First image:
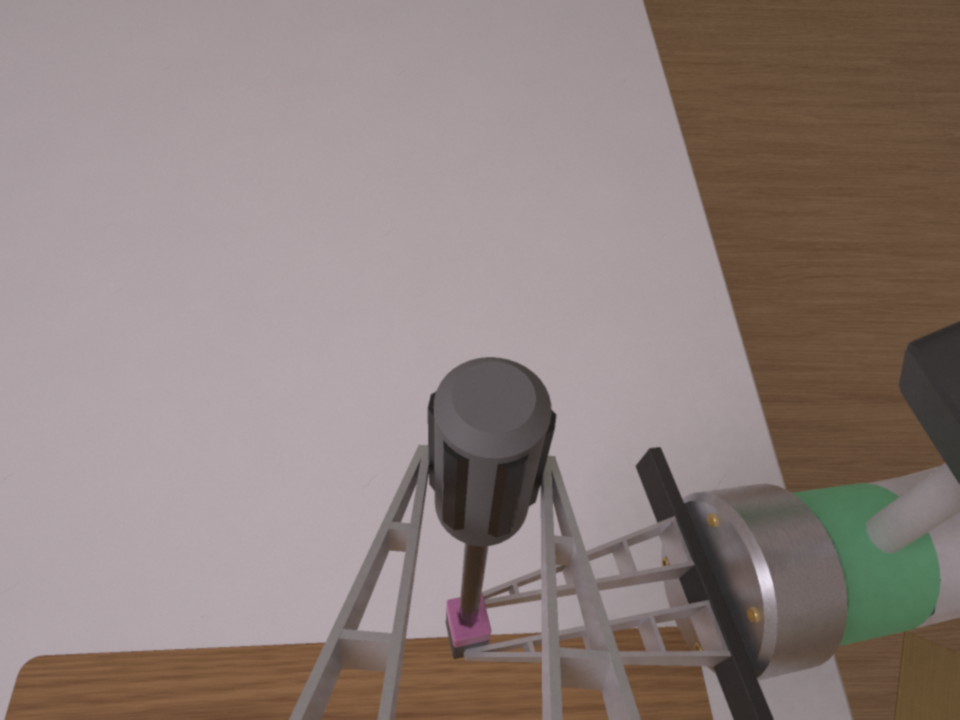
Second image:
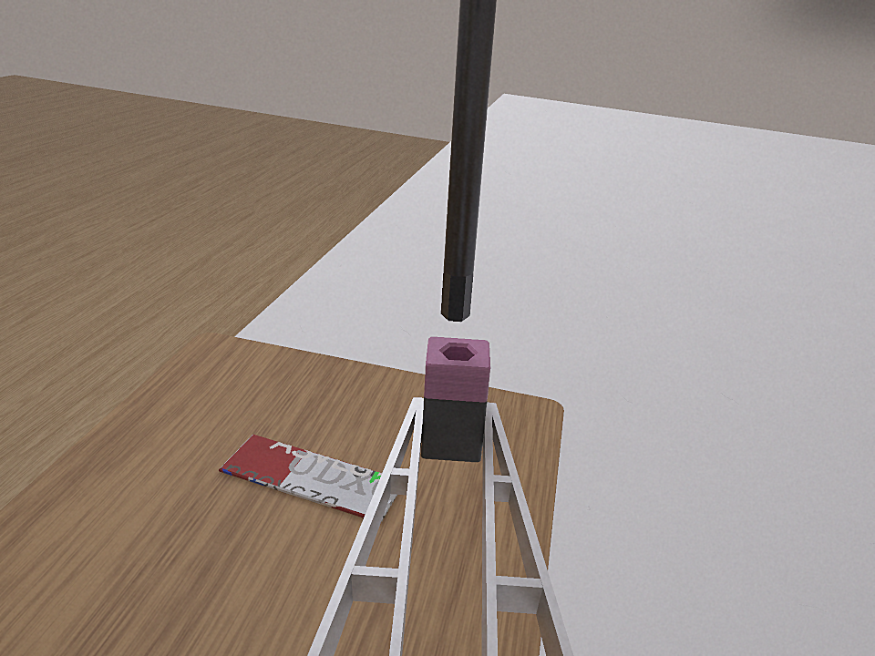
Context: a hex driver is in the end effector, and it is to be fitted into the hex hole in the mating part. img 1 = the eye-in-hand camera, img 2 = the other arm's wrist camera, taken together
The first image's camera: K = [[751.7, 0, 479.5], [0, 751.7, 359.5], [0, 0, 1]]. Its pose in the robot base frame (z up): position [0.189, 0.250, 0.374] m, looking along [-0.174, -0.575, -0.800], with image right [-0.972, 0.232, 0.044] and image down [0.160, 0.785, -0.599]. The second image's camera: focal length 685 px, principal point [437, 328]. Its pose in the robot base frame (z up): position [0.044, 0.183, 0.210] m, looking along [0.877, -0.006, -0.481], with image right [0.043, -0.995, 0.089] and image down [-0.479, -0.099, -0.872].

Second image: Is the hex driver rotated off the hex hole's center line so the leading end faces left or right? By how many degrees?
0°
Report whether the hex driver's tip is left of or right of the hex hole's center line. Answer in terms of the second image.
left
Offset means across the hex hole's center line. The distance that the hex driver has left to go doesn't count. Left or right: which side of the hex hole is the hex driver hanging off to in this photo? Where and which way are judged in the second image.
left
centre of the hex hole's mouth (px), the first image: [468, 616]
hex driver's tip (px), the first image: [468, 613]
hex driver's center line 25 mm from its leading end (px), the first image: [471, 586]
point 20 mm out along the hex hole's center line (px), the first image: [471, 596]
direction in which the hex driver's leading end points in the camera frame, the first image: [-0.05, 0.57, 0.82]
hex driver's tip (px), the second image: [455, 316]
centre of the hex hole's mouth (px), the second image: [458, 351]
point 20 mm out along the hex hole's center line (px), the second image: [465, 261]
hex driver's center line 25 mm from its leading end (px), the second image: [464, 194]
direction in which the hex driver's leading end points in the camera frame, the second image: [-0.05, 0.88, 0.47]
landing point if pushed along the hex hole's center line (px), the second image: [452, 349]
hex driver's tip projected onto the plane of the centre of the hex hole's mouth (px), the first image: [467, 620]
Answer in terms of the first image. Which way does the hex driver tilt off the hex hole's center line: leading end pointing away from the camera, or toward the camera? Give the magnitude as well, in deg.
0°
